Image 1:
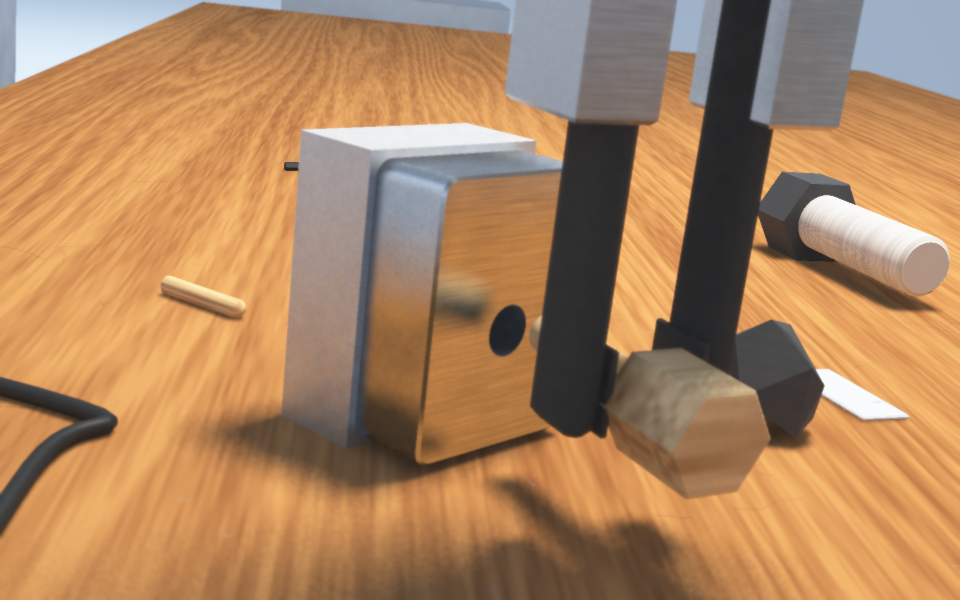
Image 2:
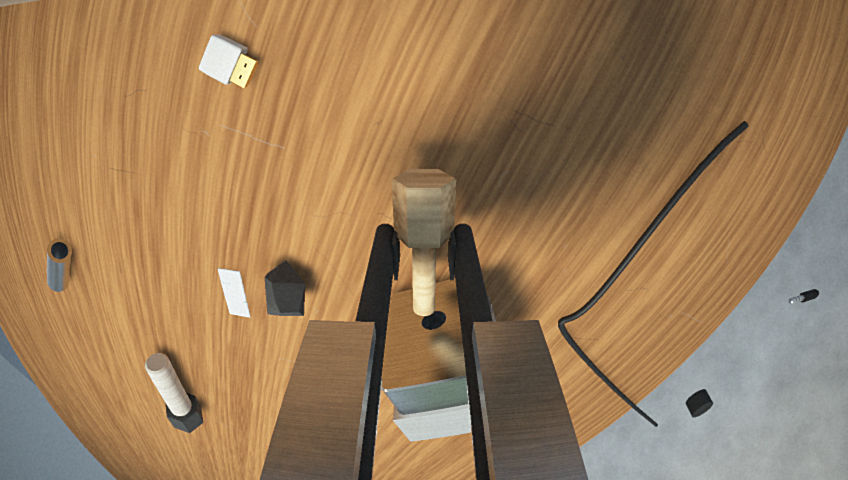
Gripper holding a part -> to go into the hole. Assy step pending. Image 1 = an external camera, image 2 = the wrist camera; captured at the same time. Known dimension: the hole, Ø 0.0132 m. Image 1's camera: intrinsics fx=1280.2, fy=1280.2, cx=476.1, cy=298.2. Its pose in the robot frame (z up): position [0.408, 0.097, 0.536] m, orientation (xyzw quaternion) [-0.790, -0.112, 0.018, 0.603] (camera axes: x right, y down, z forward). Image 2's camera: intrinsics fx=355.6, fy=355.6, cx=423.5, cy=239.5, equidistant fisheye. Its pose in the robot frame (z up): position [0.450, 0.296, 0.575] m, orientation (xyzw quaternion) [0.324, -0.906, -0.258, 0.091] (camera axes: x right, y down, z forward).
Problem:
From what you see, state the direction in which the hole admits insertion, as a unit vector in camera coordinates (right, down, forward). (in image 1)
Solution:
[-0.71, -0.26, 0.65]

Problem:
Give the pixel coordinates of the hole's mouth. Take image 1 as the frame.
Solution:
[507, 330]

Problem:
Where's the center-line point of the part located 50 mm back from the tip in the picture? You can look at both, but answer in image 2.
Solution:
[423, 218]

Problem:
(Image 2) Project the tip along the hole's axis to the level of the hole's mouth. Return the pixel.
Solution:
[430, 324]

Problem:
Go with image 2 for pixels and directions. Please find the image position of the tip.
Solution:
[423, 310]

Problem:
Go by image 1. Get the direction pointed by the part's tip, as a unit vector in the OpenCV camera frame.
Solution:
[-0.46, -0.31, 0.83]

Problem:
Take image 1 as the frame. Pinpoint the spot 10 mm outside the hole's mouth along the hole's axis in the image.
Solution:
[538, 342]

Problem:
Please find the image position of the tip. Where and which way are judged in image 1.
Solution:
[545, 331]

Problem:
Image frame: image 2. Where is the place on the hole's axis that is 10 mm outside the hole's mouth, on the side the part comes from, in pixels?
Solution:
[427, 306]

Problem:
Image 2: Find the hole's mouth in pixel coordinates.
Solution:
[433, 320]

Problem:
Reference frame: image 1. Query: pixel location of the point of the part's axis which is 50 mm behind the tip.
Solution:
[668, 411]

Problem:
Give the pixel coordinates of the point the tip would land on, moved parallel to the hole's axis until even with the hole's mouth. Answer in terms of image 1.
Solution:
[514, 319]

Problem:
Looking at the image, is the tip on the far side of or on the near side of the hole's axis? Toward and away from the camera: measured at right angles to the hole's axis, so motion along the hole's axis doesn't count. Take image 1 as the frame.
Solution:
Far side

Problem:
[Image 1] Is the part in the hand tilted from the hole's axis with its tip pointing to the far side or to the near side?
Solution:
Far side

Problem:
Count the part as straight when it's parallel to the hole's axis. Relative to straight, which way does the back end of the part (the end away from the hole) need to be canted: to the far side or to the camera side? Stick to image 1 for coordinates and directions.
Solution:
Far side
